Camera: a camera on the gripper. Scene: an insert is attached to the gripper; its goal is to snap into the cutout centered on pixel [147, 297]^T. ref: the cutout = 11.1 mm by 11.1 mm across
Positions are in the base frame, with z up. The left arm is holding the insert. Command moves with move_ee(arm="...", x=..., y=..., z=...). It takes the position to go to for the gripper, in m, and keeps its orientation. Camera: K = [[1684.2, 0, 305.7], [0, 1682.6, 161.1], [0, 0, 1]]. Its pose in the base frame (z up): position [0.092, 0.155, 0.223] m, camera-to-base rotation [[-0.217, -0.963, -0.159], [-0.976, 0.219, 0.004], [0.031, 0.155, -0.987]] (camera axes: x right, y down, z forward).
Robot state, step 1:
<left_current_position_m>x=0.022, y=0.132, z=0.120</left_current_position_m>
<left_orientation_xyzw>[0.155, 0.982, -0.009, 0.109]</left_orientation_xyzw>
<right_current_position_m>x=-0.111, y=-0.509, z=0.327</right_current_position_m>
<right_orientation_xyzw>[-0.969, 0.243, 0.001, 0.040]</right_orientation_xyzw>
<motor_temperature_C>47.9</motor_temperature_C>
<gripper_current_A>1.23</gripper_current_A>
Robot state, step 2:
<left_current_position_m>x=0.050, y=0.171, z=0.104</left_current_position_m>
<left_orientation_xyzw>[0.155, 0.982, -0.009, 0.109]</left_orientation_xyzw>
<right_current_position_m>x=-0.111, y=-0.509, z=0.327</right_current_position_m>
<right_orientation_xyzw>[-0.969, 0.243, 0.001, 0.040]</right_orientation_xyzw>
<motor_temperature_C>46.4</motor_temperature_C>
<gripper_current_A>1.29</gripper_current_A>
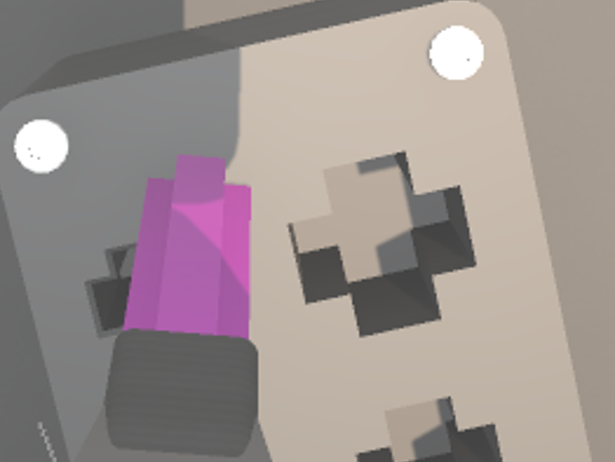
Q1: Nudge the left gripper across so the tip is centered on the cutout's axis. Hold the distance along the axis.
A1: move_ee(arm="left", x=0.041, y=0.179, z=0.104)
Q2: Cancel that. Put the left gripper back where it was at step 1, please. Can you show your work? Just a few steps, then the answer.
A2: Now at x=0.050, y=0.171, z=0.104
Move by x=-0.028, y=-0.039, z=0.016
x: 0.050 - 0.028 = 0.022
y: 0.171 - 0.039 = 0.132
z: 0.104 + 0.016 = 0.120
=> move_ee(arm="left", x=0.022, y=0.132, z=0.120)
